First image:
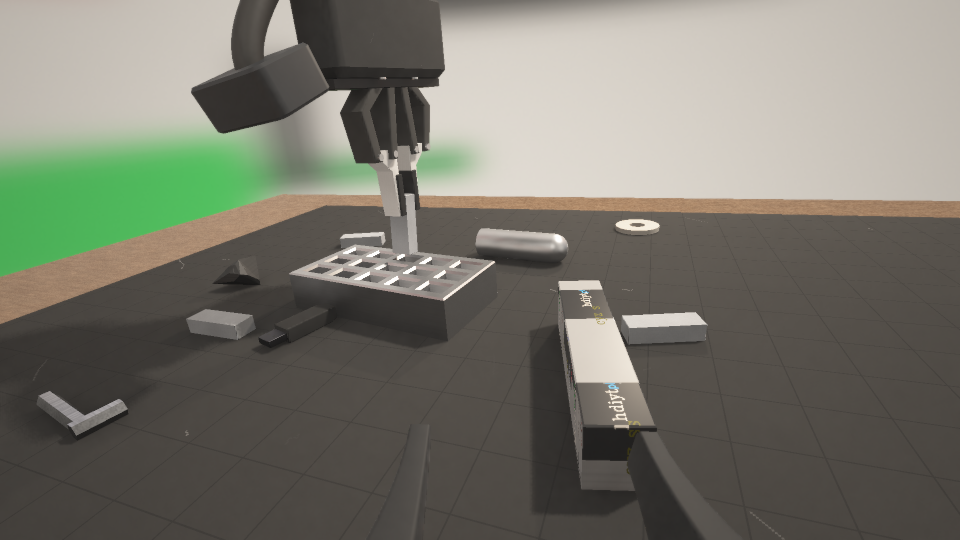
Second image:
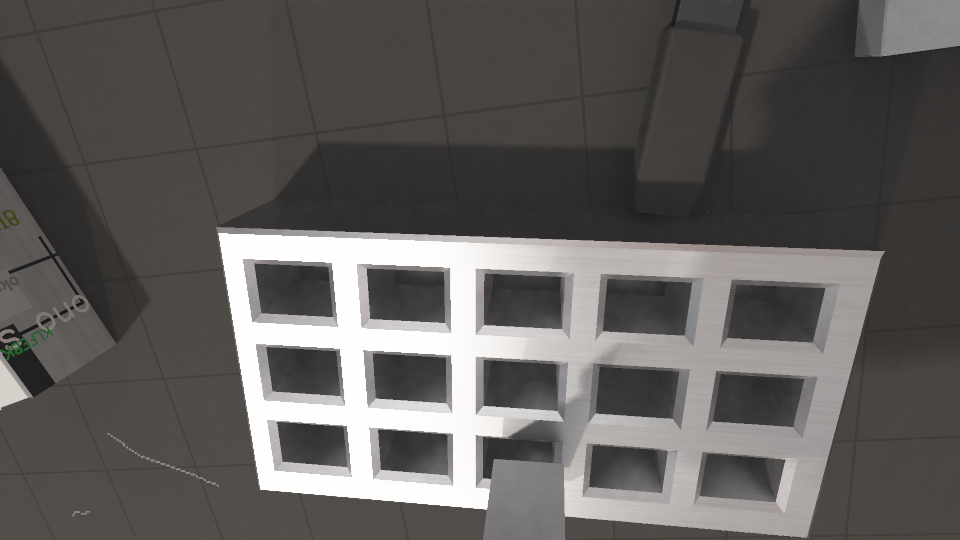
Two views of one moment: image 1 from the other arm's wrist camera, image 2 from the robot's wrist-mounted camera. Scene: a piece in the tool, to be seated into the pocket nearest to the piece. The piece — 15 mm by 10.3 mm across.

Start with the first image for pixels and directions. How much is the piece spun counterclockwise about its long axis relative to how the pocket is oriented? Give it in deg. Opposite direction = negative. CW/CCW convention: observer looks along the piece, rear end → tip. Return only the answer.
1
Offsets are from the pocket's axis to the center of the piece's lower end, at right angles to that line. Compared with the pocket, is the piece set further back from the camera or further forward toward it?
Further back
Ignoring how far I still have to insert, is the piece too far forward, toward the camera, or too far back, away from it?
It's too far back.
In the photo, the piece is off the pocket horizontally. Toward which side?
The left side
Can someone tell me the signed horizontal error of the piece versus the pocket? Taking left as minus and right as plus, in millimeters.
-1.9 mm
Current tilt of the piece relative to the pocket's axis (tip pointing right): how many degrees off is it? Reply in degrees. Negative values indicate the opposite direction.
-3
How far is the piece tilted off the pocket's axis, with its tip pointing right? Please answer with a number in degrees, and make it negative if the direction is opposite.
-3
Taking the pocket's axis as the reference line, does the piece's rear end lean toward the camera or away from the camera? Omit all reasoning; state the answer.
away
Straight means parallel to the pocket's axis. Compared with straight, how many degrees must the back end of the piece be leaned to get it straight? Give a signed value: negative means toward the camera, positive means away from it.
-3°
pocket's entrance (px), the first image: [408, 257]
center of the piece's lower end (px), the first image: [405, 252]
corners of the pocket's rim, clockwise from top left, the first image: [395, 259], [404, 254], [422, 256], [413, 261]
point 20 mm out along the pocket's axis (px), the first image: [405, 231]
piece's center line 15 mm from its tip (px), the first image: [403, 232]
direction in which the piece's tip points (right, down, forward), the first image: [0.02, 0.96, 0.29]
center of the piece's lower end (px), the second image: [528, 478]
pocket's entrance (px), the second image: [518, 465]
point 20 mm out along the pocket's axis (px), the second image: [512, 534]
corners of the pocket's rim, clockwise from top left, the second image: [482, 441], [555, 446], [552, 488], [482, 482]
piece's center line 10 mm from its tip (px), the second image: [526, 515]
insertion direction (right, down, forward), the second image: [0.11, -0.34, 0.93]
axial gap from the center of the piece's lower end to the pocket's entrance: 3.9 mm
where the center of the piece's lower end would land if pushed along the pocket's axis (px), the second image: [528, 466]
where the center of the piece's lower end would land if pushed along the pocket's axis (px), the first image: [406, 257]
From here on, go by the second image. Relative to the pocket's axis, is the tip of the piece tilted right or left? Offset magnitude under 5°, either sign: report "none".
none
